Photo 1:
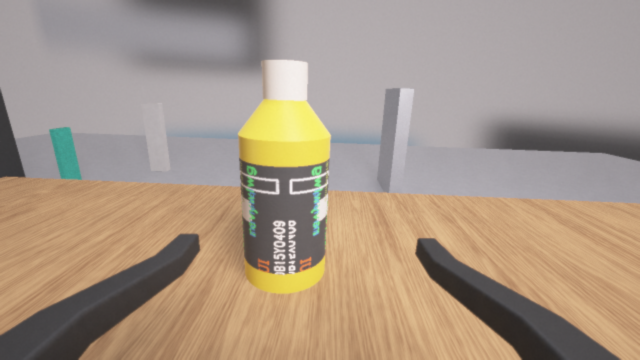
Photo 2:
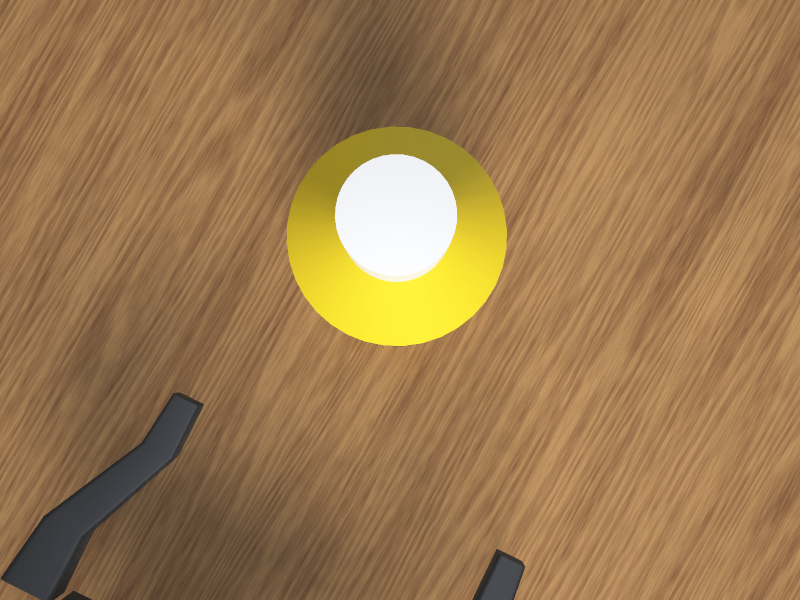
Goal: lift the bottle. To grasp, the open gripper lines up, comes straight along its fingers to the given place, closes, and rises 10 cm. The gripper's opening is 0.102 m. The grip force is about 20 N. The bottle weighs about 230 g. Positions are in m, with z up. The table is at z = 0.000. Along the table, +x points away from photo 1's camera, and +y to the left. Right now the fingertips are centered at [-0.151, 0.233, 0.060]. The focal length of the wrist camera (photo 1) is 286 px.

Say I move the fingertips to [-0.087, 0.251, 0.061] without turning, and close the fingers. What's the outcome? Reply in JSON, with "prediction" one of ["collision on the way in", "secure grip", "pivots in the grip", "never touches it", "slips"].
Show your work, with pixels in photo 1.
Open fingertips: [211, 193] and [360, 197]
Their height above the table: 0.061 m
Way in: clear.
The fingers overlap it by 0.025 m from their tips.
Width at the pads: 0.058 m
Once gripped, the pads press on it about 15° from head-on.
Weight: about 230 g
Center of mass: [285, 193]
The pads can hold that.
Answer: {"prediction": "secure grip"}
